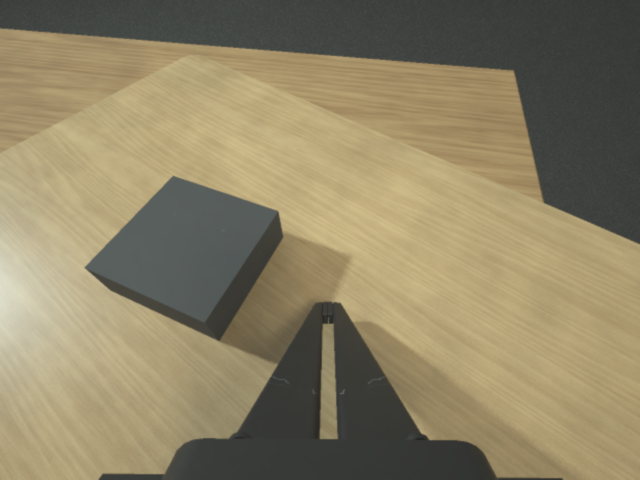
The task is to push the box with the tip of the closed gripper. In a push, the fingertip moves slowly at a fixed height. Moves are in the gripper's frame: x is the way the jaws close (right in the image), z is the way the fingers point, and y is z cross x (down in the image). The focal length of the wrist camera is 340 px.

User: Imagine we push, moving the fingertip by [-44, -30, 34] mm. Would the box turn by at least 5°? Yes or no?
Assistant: Yes
